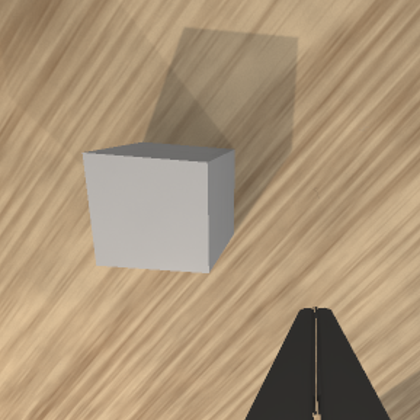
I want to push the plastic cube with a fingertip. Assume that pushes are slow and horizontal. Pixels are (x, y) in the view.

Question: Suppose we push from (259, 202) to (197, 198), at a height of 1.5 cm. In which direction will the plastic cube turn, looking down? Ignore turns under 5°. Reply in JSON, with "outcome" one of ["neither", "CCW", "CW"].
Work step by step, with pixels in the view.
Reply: In the view, it goes mostly left.
The center of mass is at (172, 201). Projected to the push's height, it's at (180, 196).
The push's line passes through the center of mass.
Pushing left, through the center of mass, slides it with almost no turn.
Answer: {"outcome": "neither"}
